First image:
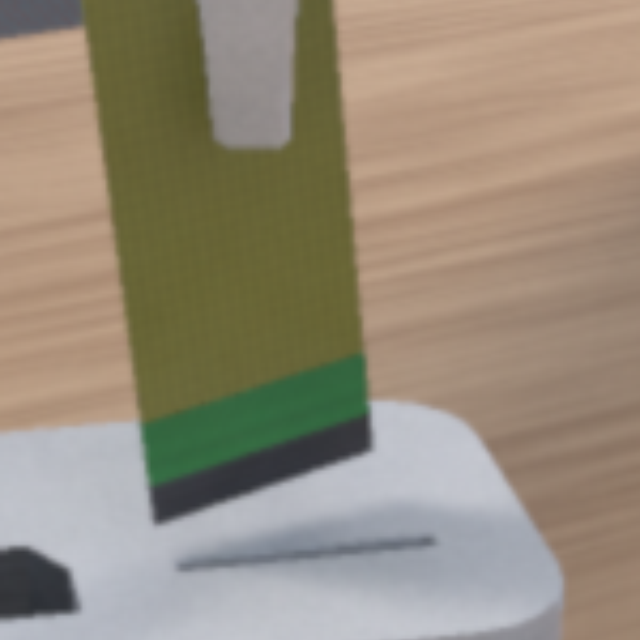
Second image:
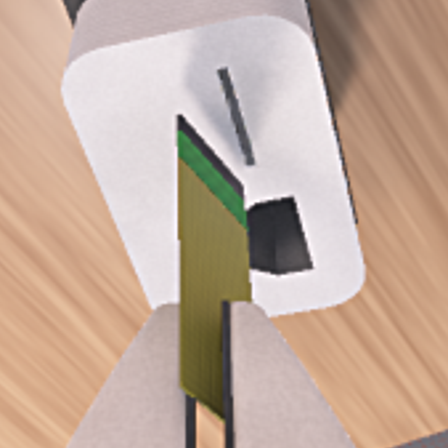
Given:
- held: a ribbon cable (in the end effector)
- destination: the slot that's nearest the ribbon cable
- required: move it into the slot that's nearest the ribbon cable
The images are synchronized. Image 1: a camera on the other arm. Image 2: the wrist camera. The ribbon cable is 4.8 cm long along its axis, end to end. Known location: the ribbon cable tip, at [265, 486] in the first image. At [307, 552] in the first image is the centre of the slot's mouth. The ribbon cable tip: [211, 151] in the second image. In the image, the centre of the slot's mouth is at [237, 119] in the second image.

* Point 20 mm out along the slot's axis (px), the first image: [309, 344]
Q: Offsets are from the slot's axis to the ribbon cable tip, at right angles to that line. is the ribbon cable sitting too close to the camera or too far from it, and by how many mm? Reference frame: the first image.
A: too far from the camera, 4.9 mm
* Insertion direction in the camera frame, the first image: [-0.02, 0.88, 0.47]
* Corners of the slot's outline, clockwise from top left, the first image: [176, 560], [431, 534], [436, 544], [180, 570]
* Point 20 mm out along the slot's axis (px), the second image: [242, 200]
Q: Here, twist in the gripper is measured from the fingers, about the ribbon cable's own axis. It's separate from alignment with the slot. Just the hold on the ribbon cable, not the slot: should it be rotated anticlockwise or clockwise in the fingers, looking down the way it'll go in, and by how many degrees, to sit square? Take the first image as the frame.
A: Clockwise, 30°
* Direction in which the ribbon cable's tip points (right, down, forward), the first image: [0.07, 0.87, 0.49]
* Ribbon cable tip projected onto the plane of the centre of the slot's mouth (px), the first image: [265, 525]
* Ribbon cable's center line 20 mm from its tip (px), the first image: [242, 280]
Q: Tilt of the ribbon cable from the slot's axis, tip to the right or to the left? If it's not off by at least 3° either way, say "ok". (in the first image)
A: Right
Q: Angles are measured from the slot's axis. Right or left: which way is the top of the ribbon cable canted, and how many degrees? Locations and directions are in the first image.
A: Left, 6 degrees
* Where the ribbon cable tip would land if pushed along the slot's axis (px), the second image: [211, 136]
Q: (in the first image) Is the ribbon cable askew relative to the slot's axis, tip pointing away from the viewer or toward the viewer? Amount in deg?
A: 1° away
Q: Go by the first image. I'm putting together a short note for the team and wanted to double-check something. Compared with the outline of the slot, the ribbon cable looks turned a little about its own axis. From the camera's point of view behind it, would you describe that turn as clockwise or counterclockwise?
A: Counterclockwise
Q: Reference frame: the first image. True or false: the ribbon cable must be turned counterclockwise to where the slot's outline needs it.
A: False
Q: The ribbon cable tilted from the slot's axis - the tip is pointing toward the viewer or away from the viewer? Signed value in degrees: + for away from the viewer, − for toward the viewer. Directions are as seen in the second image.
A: -6
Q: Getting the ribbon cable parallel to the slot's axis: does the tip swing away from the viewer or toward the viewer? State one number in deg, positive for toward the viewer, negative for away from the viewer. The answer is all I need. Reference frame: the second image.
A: -6
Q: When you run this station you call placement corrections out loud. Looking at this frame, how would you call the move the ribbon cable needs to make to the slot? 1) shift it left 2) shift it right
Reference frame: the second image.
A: 2
